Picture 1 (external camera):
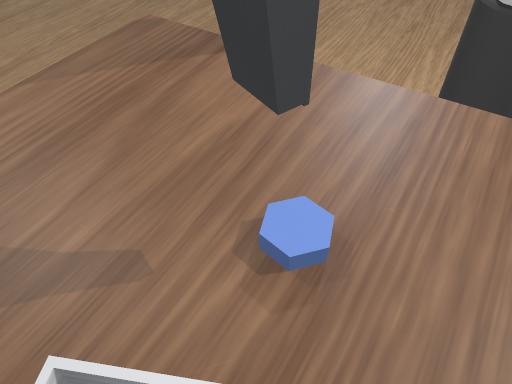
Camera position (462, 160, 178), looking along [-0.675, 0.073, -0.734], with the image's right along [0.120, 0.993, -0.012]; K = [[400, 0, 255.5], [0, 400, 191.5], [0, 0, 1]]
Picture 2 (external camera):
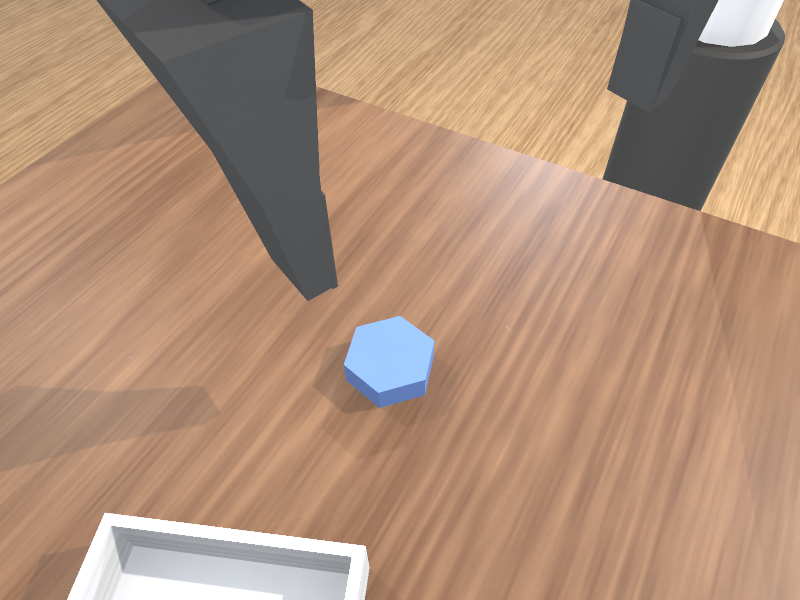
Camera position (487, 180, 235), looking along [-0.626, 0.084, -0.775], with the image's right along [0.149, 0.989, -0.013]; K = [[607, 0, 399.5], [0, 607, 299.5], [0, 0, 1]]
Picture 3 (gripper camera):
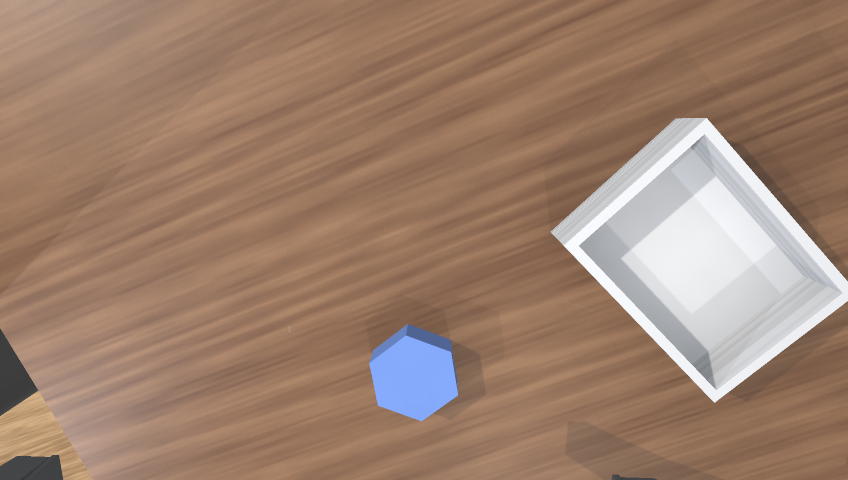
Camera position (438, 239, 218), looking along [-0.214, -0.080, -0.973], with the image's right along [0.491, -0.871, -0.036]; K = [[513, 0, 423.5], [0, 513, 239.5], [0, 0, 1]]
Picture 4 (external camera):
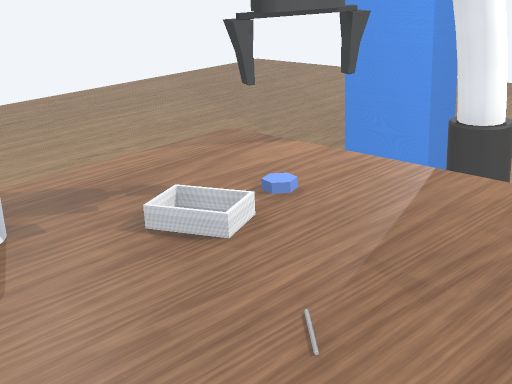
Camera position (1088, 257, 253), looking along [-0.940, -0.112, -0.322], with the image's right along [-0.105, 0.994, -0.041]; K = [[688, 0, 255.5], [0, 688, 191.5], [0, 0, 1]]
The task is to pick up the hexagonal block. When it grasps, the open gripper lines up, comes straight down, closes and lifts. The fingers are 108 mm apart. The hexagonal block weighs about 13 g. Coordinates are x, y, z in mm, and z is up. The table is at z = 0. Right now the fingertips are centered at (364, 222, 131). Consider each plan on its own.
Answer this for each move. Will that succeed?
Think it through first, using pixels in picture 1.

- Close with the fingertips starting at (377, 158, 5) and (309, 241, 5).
Open fingertips: (233, 311) and (364, 187)
Their height above the table: 5 mm
Way in: clear.
The fingers overlap it by 8 mm from their tips.
Width at the pads: 35 mm
Once gripped, the pads press on it head-on.
Weight: about 13 g
Center of mass: (296, 231), 8 mm horizontally from the middle of where it's gripped
The pads can hold that.
Answer: Yes

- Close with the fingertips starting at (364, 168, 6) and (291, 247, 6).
Open fingertips: (251, 284) and (365, 165)
Their height above the table: 6 mm
Way in: clear.
The fingers overlap it by 7 mm from their tips.
Width at the pads: 35 mm
Once gripped, the pads press on it head-on.
Weight: about 13 g
Center of mass: (296, 231), 2 mm horizontally from the middle of where it's gripped
The pads can hold that.
Answer: Yes

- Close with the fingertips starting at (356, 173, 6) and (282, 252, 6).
Open fingertips: (261, 268) and (368, 155)
Their height above the table: 6 mm
Way in: clear.
The fingers overlap it by 7 mm from their tips.
Width at the pads: 35 mm
Once gripped, the pads press on it head-on.
Weight: about 13 g
Center of mass: (296, 231), 1 mm horizontally from the middle of where it's gripped
The pads can hold that.
Answer: Yes

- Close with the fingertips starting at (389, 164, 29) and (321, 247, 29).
Open fingertips: (247, 312) and (391, 173)
Their height above the table: 29 mm
Way in: clear.
Between the pads: nothing. They close 16 mm short of it.
Answer: No

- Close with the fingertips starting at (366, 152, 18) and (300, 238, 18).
Open fingertips: (217, 277) and (358, 162)
Their height above the table: 18 mm
Way in: clear.
Between the pads: nothing. They close 5 mm short of it.
Answer: No

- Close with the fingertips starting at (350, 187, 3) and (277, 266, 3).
Open fingertips: (285, 259) and (386, 152)
Their height above the table: 3 mm
Way in: a finger hits the hexagonal block at (296, 256).
Answer: No

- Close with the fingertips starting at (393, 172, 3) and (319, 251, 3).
Open fingertips: (270, 344) and (385, 201)
Their height above the table: 3 mm
Way in: clear.
The fingers overlap it by 10 mm from their tips.
They meet a corner or a slope.
That's too steep for friction to hold.
Answer: No
